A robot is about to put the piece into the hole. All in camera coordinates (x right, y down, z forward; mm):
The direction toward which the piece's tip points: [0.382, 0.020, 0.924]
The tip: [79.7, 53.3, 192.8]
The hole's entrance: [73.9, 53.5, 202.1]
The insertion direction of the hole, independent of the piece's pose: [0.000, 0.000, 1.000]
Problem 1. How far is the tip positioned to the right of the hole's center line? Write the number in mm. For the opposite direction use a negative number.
5.7
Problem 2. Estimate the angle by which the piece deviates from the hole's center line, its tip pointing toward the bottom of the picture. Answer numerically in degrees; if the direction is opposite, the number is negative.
1
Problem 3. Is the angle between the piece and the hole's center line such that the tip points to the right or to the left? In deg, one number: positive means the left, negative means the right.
-22
